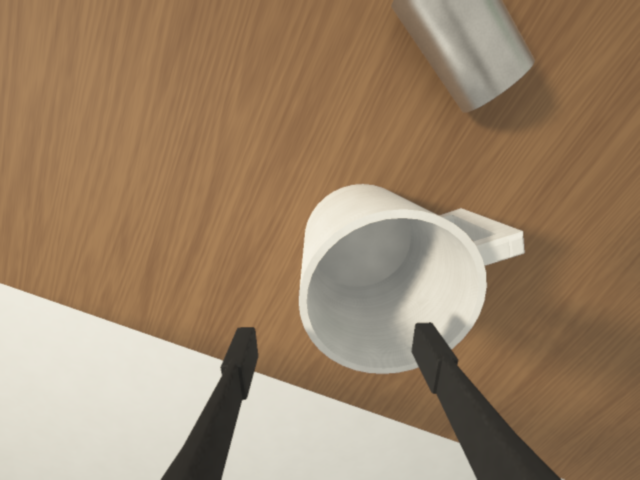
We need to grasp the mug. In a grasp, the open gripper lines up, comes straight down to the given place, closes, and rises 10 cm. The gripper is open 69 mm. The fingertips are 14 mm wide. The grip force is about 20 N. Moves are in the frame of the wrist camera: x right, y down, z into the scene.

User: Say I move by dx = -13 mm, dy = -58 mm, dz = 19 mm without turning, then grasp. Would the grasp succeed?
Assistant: No.
